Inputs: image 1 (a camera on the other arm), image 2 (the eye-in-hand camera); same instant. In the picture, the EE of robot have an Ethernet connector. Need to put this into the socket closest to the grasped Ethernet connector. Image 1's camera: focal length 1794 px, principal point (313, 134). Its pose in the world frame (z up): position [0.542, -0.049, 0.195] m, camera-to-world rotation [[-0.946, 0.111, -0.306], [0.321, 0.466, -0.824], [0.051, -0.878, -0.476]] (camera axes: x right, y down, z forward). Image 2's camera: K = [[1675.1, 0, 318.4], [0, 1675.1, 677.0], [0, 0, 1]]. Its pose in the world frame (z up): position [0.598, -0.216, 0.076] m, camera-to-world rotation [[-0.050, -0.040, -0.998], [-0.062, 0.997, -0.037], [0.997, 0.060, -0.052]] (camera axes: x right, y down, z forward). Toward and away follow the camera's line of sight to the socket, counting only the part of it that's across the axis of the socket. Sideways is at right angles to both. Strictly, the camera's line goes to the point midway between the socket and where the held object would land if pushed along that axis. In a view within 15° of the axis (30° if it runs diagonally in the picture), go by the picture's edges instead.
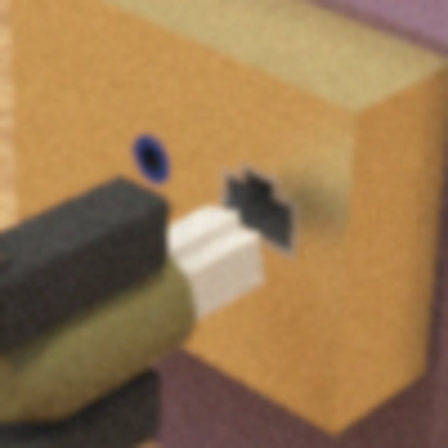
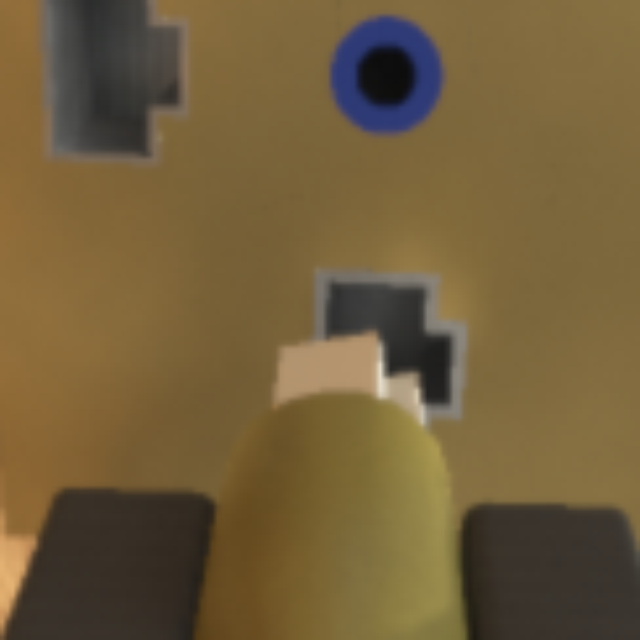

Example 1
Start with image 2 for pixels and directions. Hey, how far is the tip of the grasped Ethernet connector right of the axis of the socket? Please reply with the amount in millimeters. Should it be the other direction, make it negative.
-1.5

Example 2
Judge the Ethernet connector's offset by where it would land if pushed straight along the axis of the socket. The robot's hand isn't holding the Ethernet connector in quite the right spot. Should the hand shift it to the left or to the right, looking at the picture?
It should shift it to the right.

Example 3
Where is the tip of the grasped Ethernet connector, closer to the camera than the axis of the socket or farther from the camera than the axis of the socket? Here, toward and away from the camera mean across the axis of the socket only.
farther

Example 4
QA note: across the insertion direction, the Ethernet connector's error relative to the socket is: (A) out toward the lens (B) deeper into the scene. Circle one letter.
B

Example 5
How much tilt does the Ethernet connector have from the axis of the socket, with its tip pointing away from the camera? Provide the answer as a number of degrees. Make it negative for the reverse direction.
-2.8

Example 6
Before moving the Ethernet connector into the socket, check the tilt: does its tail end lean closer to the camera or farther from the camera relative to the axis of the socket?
farther

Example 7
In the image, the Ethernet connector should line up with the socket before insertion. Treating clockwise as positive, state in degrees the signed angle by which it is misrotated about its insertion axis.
-11.3°

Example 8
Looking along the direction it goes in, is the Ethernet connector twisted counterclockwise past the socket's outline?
Yes.

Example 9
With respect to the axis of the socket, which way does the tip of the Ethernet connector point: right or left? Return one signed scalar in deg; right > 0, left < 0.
-3.3

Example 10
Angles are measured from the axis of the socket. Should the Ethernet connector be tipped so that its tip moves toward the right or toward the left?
Its tip should move toward the right.
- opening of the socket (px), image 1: (258, 213)
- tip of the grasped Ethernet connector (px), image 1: (228, 249)
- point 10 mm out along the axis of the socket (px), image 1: (206, 241)
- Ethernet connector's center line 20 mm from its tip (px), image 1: (122, 306)
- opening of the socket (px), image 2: (373, 366)
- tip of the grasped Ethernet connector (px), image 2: (342, 417)
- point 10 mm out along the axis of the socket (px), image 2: (366, 410)
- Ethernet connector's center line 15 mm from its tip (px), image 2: (339, 510)
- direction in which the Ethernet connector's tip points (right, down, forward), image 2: [0.03, -0.52, 0.86]
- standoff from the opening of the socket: 7.4 mm
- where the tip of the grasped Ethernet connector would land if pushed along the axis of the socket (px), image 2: (349, 384)
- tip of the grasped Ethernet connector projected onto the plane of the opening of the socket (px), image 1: (266, 228)

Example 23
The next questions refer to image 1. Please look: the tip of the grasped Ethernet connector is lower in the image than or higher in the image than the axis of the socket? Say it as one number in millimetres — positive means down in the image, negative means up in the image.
2.3

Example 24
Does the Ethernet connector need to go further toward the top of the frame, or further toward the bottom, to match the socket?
Further toward the top
